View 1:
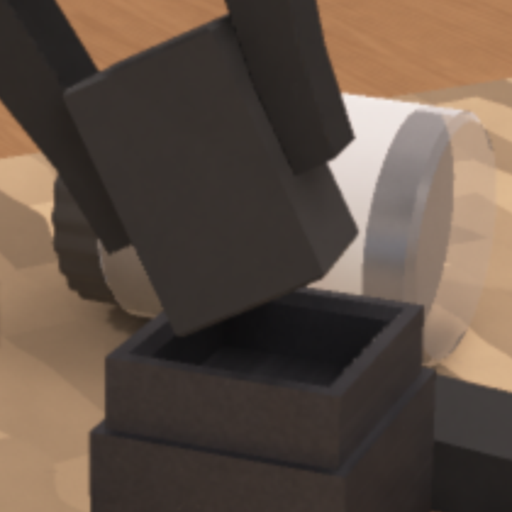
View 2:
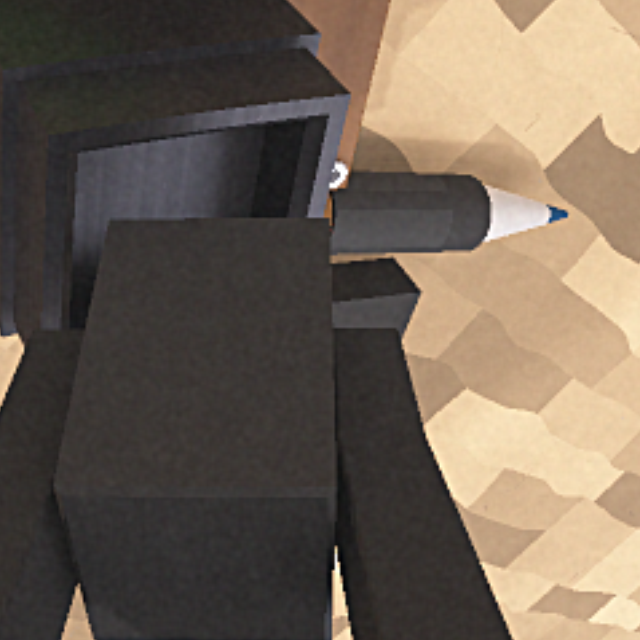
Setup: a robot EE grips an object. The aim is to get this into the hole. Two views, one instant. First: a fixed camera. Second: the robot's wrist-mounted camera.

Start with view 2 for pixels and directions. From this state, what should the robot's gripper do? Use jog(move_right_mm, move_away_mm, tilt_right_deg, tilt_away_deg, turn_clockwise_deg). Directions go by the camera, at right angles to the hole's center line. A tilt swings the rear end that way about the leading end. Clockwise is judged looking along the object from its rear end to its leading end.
jog(0.3, -3.0, 23, 16, 10)
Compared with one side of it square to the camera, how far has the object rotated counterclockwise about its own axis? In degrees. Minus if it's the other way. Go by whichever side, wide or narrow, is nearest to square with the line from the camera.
7
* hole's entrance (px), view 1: [270, 330]
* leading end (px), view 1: [272, 285]
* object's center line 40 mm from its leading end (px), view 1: [172, 72]
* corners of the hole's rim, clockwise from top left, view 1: [143, 350], [223, 284], [390, 310], [323, 380]
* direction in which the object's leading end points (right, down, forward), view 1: [0.41, 0.91, 0.10]
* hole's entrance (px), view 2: [189, 242]
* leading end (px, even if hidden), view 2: [224, 299]
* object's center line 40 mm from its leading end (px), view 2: [205, 540]
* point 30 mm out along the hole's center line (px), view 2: [289, 394]
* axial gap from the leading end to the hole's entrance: 9 mm
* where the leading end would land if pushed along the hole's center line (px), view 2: [196, 256]
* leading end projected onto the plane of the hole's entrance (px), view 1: [271, 337]
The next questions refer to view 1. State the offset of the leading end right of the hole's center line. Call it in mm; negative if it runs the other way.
0
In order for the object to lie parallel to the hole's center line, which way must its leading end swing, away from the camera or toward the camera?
away
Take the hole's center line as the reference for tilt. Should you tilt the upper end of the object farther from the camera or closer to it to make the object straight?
closer
